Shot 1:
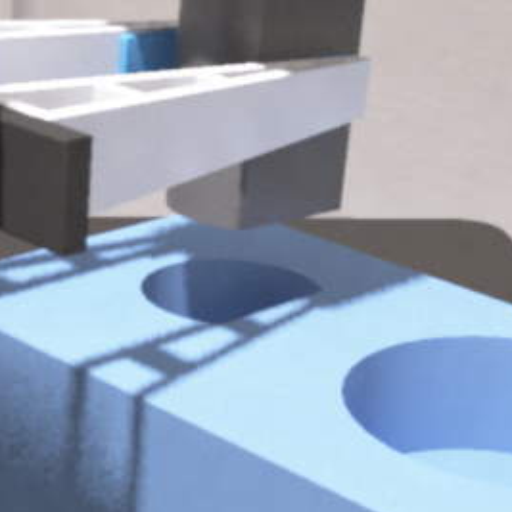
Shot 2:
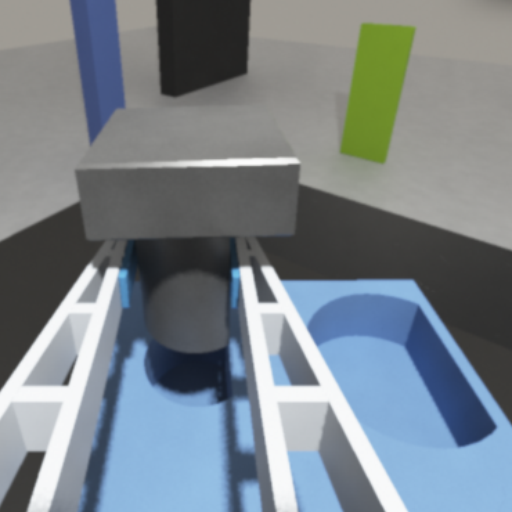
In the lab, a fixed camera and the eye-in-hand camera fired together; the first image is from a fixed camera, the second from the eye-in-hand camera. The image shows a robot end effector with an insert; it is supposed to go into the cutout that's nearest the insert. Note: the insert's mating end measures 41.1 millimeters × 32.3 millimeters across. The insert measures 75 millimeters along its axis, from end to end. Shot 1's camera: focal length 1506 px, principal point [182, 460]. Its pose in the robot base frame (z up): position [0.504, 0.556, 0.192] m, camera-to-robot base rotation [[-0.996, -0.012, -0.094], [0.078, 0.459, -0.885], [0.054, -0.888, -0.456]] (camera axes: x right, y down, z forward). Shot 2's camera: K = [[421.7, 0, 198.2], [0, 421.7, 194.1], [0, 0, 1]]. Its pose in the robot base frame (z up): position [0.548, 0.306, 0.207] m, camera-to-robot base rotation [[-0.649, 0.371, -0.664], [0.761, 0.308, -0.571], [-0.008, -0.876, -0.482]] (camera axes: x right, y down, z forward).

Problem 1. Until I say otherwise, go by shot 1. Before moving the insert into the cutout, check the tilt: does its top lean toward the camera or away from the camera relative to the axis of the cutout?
Away
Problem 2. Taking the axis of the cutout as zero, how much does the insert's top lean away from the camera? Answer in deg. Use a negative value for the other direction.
3
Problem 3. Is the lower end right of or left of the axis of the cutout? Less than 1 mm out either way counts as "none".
Right
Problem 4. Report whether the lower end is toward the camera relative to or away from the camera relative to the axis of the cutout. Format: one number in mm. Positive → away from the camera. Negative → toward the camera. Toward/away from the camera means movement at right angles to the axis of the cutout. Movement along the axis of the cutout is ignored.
4.5
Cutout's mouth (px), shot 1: [232, 290]
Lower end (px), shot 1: [254, 207]
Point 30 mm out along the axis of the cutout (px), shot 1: [242, 164]
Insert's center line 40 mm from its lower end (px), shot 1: [271, 28]
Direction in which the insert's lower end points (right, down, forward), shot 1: [-0.07, 0.91, 0.41]
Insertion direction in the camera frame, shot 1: [-0.05, 0.89, 0.46]
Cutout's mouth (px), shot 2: [197, 357]
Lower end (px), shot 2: [196, 312]
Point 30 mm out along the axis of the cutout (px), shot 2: [197, 301]
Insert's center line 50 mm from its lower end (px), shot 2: [192, 198]
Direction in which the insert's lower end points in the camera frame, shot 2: [0.03, 0.90, 0.44]
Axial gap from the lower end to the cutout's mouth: 18.9 mm
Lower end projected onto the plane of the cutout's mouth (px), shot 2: [197, 346]
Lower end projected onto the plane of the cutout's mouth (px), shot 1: [248, 285]
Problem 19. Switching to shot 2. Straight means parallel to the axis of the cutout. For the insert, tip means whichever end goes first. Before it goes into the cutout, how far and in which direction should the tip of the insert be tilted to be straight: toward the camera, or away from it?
3° away from the camera
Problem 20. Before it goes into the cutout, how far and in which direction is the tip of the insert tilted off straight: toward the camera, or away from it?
3° toward the camera
